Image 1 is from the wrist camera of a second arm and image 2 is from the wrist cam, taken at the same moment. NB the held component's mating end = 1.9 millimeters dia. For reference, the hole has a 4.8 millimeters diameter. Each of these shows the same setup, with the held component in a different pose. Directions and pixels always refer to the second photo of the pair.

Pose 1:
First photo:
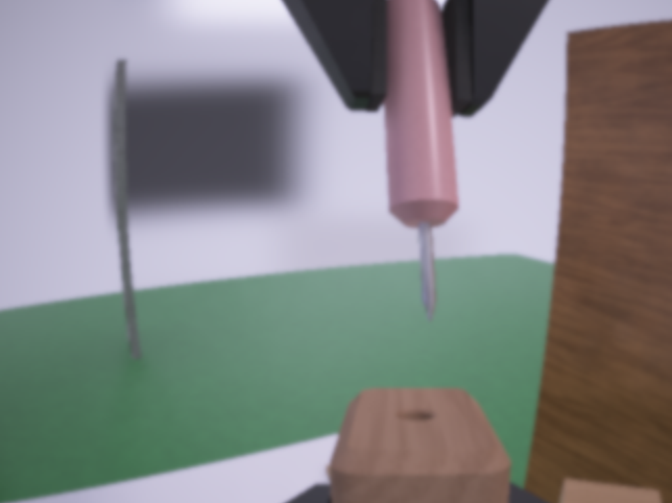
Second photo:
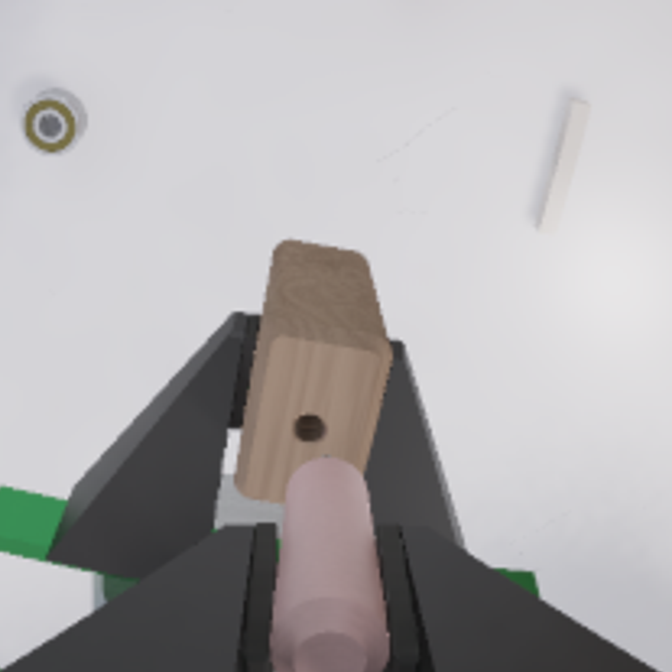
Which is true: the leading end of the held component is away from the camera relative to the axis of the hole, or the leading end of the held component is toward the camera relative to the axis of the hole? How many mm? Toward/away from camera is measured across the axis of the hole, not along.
2.2 mm toward

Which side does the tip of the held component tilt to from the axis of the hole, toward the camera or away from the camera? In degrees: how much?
10.6° away
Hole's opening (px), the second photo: [309, 429]
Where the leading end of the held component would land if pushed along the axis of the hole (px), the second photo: [324, 416]
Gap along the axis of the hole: 12.0 mm

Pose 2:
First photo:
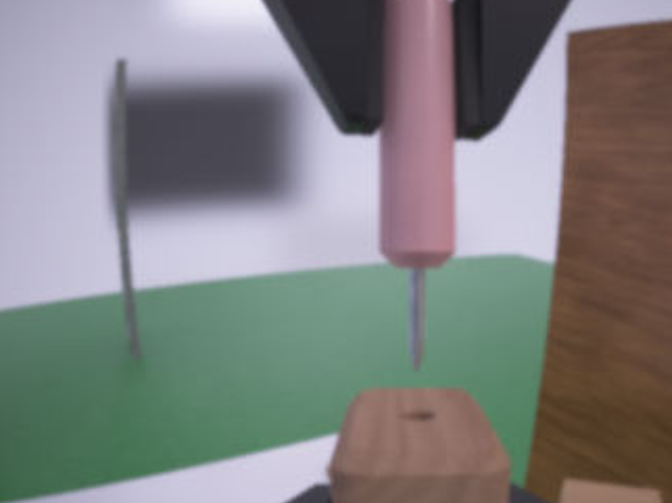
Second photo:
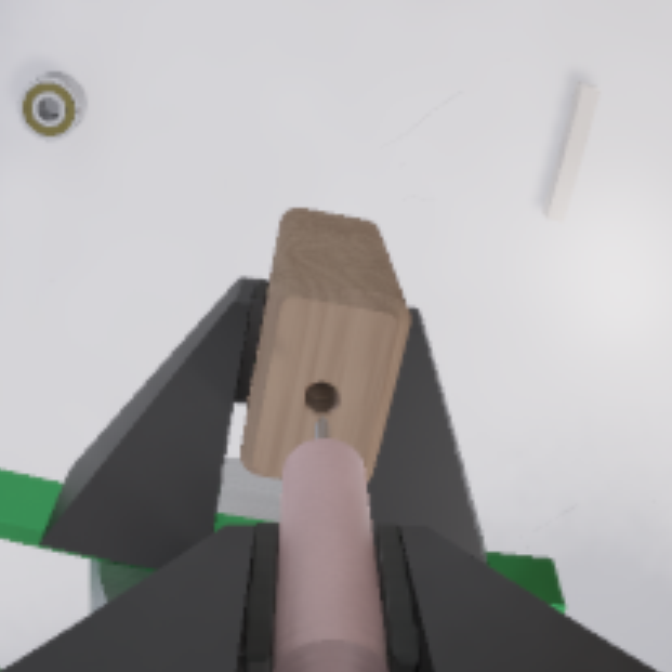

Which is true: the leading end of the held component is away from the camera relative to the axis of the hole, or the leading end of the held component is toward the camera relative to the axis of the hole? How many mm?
0.0 mm

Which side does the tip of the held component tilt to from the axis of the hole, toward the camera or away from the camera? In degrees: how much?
0.0°
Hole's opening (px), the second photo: [321, 398]
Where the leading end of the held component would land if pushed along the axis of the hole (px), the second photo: [321, 398]
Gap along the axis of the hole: 5.7 mm

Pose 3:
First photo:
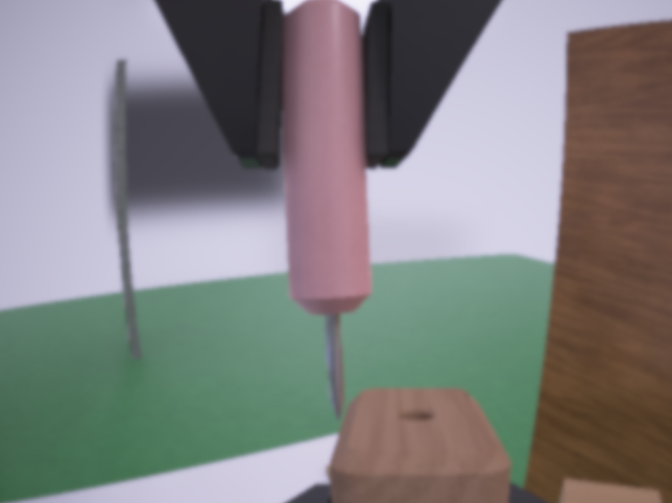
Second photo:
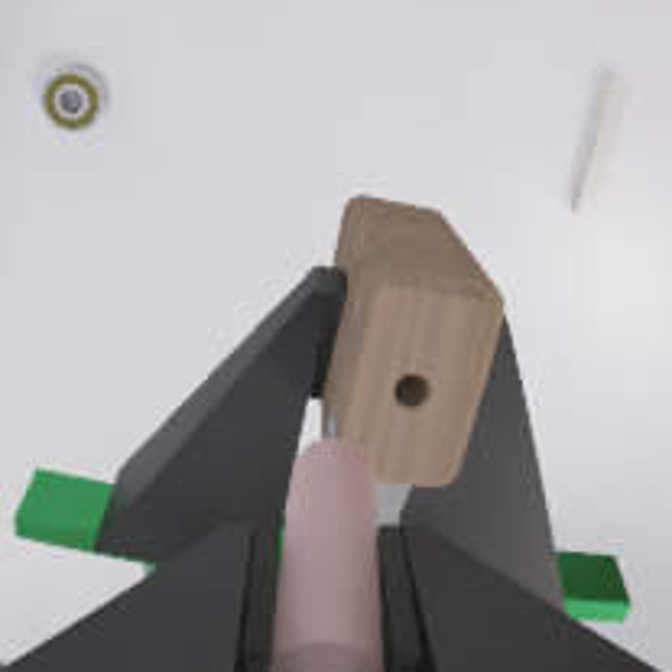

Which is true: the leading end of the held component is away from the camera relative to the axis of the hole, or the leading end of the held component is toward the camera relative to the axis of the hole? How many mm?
1.1 mm away

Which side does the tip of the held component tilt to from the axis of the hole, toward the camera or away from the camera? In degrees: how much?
0.1° toward
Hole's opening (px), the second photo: [412, 392]
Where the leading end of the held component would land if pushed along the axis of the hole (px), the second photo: [335, 412]
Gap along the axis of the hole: 0.7 mm

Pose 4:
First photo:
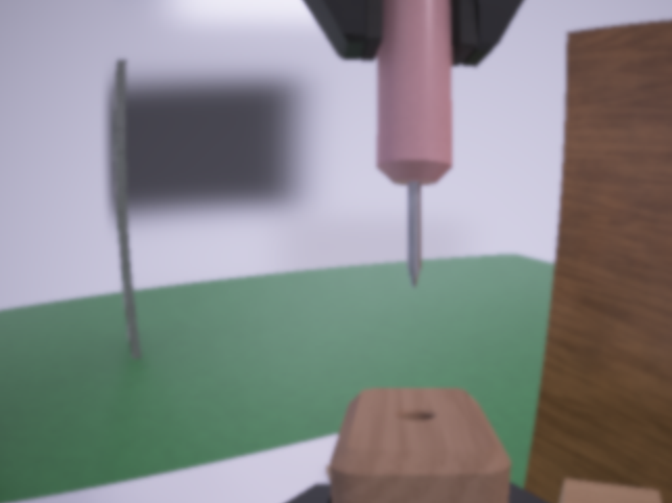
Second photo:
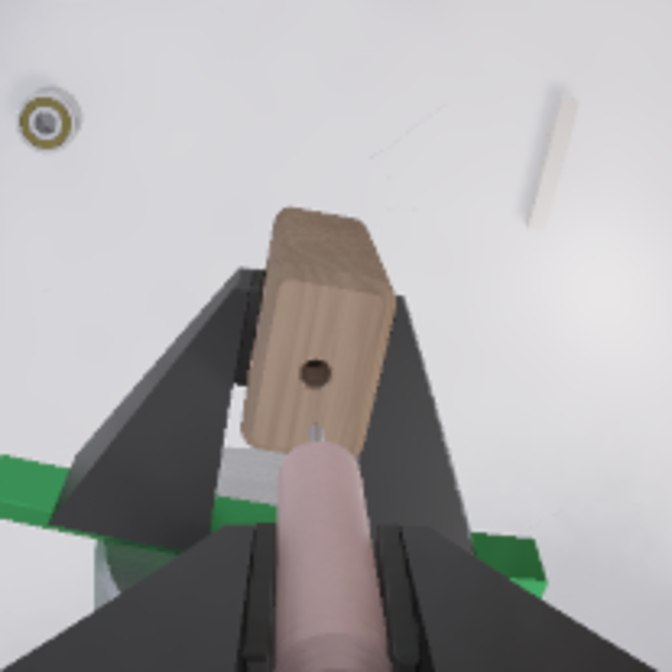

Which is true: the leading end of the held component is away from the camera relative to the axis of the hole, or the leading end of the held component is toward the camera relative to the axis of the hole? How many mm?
0.3 mm away

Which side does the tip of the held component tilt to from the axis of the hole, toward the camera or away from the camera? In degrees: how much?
0.3° away
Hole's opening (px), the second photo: [315, 374]
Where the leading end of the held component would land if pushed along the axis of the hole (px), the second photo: [312, 376]
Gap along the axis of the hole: 16.6 mm

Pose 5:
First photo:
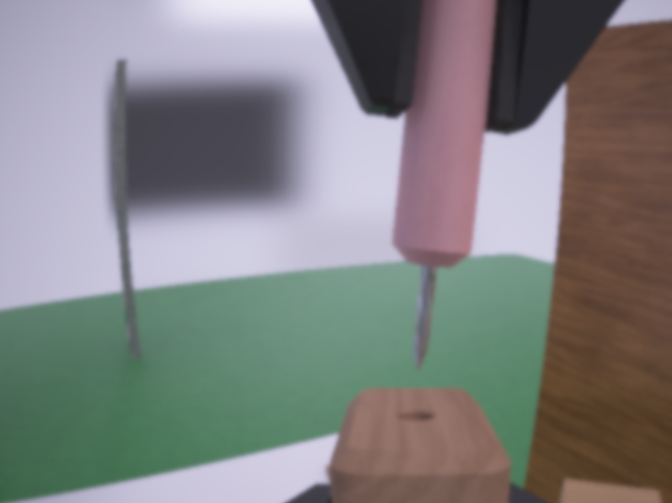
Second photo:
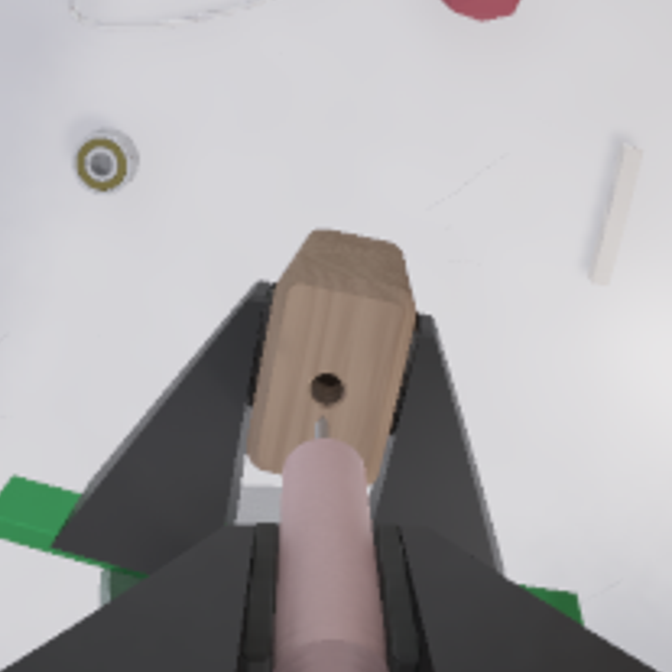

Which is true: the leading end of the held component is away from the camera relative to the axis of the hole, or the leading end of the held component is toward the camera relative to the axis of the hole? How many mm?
1.8 mm away

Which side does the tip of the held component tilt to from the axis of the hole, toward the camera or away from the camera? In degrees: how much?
5.7° toward
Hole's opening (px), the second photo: [326, 389]
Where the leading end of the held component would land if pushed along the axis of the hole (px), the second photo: [324, 401]
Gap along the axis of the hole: 6.3 mm
